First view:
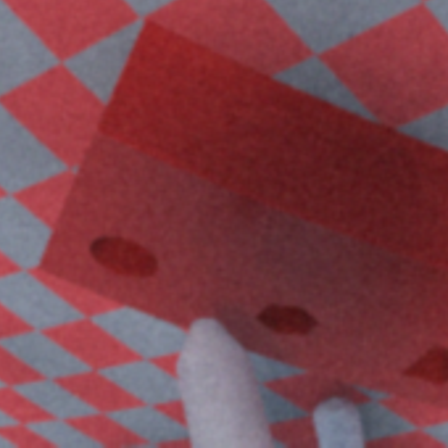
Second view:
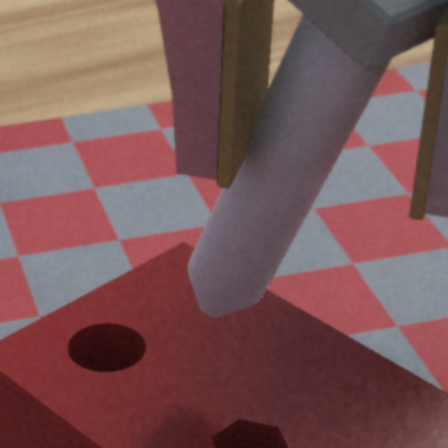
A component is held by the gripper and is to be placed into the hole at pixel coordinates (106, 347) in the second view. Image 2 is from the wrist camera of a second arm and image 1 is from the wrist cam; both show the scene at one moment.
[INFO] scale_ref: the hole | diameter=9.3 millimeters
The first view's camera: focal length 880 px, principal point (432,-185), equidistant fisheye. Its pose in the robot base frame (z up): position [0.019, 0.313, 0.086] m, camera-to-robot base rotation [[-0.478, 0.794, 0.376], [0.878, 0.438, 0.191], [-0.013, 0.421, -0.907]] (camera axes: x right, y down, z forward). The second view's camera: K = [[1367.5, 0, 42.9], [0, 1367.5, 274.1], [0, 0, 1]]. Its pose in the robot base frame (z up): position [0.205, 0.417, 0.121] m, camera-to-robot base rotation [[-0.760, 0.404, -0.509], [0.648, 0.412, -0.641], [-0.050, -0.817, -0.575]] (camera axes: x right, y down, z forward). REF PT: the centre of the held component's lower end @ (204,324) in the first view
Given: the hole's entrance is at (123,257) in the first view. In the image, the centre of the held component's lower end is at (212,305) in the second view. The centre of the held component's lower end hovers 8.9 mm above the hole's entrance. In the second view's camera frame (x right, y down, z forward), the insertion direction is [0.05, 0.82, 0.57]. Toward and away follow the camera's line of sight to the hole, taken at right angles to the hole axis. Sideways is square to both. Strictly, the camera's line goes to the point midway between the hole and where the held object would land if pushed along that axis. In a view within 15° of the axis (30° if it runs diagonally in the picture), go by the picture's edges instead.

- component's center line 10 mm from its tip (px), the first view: (221,398)
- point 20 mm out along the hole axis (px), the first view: (83,386)
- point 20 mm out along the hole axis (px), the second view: (102,204)
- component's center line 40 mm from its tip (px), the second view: (345,39)
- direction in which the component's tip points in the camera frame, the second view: [-0.20, 0.61, 0.77]
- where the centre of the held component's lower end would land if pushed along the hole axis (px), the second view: (210,366)
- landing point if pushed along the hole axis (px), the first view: (217,267)

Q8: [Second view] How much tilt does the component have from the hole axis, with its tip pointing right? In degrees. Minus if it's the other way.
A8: -15.5

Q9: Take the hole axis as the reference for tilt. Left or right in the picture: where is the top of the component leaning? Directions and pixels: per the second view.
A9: Right

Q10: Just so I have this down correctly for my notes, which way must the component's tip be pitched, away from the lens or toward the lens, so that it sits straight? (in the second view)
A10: Toward

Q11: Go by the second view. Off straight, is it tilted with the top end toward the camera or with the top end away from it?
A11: Top toward

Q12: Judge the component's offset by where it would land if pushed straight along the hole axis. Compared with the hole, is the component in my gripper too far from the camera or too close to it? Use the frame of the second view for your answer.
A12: It's too close to the camera.

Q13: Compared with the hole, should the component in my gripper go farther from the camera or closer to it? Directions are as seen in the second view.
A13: It should go farther from the camera.
